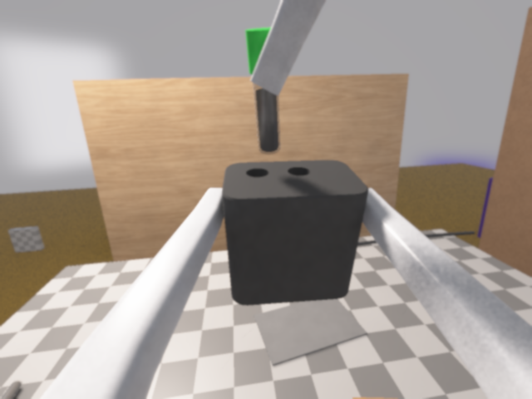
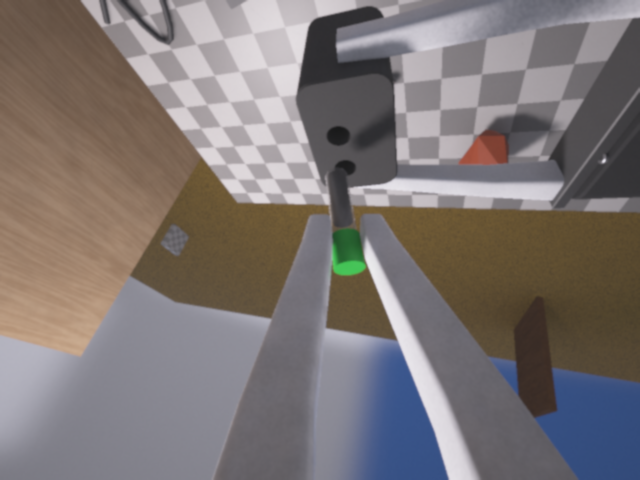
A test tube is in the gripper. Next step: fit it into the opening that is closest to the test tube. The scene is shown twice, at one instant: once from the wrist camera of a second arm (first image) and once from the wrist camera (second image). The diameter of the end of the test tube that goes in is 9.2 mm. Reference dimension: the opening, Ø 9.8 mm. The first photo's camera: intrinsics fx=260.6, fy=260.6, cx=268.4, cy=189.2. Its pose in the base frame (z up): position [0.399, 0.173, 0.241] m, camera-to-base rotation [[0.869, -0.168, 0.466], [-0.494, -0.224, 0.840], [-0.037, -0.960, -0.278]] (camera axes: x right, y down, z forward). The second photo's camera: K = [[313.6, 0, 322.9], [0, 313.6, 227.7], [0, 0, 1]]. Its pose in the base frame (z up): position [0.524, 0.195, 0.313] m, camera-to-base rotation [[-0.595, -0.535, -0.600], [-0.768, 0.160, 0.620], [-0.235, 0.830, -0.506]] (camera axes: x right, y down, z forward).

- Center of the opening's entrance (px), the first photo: (257, 172)
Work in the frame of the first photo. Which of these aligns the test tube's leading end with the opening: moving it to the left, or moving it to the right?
Left
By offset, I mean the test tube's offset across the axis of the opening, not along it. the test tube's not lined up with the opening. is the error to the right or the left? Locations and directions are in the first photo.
to the right
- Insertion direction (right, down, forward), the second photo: [0.05, -0.82, 0.57]
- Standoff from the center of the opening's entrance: 9 mm
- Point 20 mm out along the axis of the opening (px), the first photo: (256, 125)
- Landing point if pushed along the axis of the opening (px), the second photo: (336, 160)
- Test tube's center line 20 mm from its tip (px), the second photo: (341, 213)
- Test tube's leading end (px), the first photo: (269, 150)
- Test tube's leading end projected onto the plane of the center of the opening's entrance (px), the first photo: (269, 169)
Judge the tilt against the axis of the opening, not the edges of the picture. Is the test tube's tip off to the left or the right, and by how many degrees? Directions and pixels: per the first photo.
The right, 4°
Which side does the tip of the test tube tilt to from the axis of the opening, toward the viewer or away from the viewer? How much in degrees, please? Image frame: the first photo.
7 degrees away
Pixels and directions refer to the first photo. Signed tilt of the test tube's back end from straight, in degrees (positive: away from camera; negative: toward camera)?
-7°
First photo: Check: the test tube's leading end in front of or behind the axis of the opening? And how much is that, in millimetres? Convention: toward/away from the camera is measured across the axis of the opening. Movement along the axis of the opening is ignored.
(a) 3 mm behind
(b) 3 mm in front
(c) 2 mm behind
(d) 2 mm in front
a
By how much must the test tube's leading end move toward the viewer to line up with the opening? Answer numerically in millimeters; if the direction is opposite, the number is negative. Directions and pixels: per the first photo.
3
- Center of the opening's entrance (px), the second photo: (345, 168)
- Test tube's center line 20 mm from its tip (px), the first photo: (266, 101)
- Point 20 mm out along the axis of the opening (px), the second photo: (345, 202)
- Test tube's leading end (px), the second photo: (336, 174)
